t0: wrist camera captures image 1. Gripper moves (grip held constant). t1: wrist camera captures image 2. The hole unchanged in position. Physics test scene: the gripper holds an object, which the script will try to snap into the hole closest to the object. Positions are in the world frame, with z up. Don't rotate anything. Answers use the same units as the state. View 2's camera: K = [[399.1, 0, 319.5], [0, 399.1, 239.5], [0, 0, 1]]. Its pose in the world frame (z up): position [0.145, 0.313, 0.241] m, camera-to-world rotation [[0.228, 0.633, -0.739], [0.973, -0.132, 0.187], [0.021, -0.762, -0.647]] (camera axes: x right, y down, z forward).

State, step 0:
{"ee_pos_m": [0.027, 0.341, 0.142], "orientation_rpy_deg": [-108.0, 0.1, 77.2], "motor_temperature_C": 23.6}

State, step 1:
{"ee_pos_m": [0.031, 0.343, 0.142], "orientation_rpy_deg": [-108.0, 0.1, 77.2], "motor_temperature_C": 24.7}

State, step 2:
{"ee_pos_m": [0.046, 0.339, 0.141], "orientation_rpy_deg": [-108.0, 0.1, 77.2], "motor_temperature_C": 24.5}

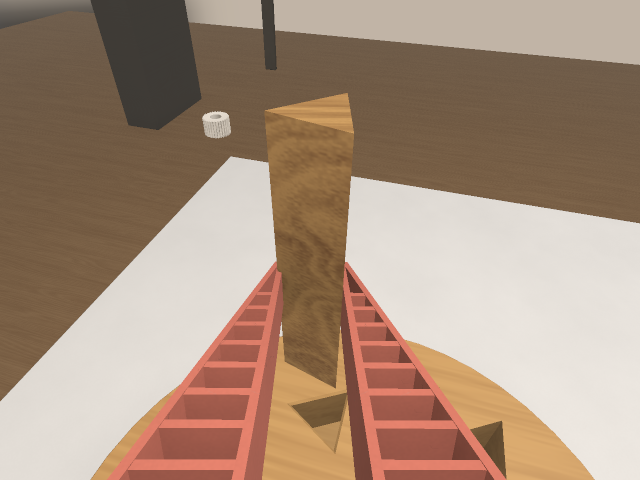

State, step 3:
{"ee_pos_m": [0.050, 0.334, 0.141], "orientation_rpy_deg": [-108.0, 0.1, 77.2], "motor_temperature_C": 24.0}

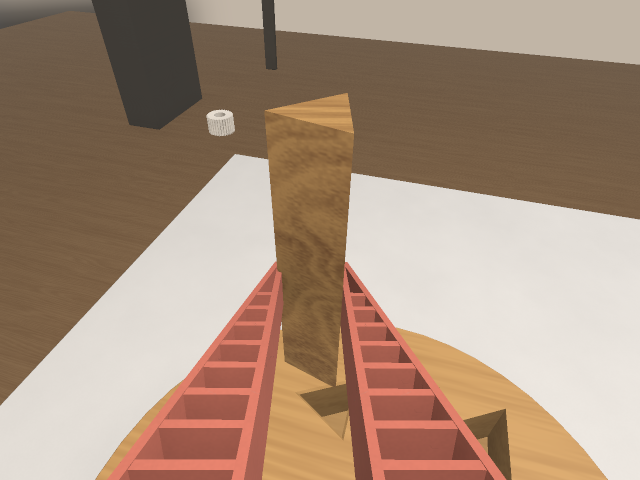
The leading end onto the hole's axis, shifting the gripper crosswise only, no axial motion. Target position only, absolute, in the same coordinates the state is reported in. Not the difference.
[0.054, 0.340, 0.141]
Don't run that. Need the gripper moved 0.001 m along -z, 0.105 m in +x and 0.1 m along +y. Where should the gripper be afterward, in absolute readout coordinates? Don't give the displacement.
[0.155, 0.434, 0.140]
